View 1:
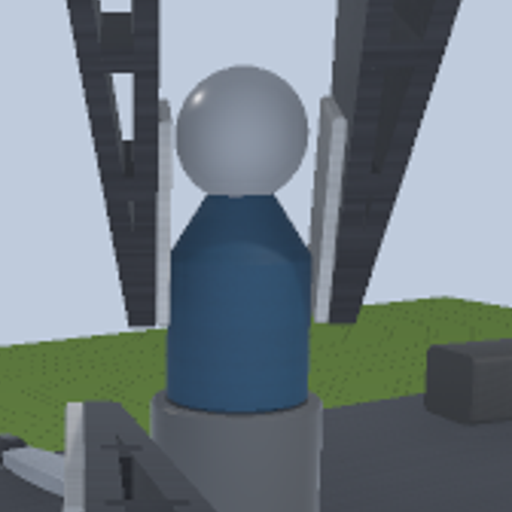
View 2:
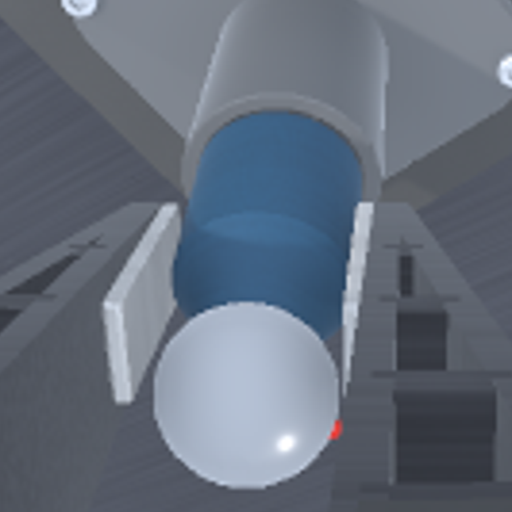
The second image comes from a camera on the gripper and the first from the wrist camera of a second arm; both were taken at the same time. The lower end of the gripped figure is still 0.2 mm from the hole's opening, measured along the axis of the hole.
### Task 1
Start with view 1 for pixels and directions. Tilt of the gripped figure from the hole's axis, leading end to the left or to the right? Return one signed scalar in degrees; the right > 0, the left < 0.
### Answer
0

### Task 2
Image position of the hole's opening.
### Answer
(236, 397)

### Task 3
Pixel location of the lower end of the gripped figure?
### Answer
(236, 396)

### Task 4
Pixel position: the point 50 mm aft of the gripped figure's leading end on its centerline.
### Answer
(242, 84)

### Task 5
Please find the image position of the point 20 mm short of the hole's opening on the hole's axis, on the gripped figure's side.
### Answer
(238, 278)

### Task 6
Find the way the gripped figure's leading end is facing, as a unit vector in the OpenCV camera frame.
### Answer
[0.02, 0.96, 0.27]

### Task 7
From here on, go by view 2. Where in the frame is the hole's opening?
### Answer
(280, 180)

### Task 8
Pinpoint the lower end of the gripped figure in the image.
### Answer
(280, 181)

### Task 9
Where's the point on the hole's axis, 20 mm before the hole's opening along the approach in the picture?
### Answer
(266, 269)

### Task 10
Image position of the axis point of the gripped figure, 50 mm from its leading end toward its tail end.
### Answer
(239, 444)

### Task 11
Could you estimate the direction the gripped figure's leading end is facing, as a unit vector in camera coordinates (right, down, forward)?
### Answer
[0.00, -0.61, 0.79]

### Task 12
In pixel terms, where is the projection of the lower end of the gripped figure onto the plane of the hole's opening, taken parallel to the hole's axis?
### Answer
(280, 180)

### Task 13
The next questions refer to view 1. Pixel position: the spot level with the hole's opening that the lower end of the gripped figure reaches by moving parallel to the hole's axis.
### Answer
(236, 397)

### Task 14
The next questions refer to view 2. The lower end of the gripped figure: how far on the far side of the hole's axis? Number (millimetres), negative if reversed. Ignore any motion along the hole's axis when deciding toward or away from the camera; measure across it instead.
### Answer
0
